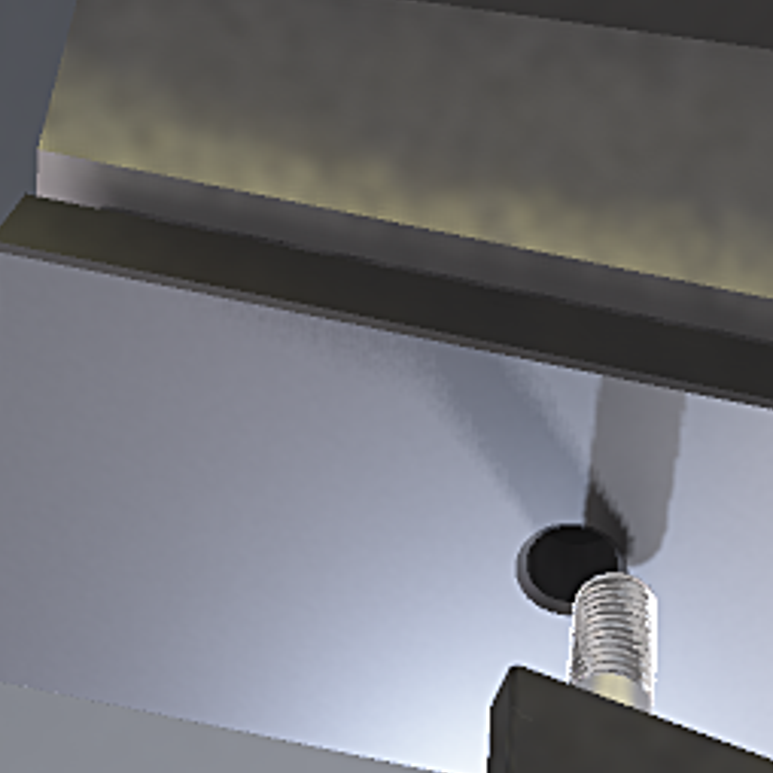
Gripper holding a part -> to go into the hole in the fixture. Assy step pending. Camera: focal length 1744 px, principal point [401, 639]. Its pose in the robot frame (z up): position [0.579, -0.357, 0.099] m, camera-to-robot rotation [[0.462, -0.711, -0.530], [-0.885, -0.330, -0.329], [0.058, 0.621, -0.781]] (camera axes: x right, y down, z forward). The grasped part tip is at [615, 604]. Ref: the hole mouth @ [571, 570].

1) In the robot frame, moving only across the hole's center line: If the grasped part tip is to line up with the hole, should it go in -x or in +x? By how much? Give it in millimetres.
-x, 0.9 mm
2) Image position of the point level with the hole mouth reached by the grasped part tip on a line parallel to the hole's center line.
[617, 580]
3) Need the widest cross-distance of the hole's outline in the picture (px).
93 px
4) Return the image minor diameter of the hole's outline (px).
76 px
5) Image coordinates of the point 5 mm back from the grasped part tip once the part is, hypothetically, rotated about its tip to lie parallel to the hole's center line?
[612, 654]
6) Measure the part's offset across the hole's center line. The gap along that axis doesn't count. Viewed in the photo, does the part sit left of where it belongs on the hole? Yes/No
No
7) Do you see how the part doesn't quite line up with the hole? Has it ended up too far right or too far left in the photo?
It's ended up too far right.
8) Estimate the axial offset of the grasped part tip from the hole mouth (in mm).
2.5 mm
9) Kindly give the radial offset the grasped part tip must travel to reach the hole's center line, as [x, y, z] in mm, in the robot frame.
[-0.9, 2.7, -0.5]
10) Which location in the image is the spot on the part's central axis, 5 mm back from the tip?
[612, 654]
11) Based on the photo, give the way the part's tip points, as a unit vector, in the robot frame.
[0.06, -0.19, -0.98]
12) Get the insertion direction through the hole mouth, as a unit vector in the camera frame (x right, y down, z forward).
[0.13, -0.59, 0.79]
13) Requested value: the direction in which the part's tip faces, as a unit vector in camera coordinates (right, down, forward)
[0.14, -0.59, 0.79]
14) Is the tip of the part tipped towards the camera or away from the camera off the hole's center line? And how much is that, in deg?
0 degrees
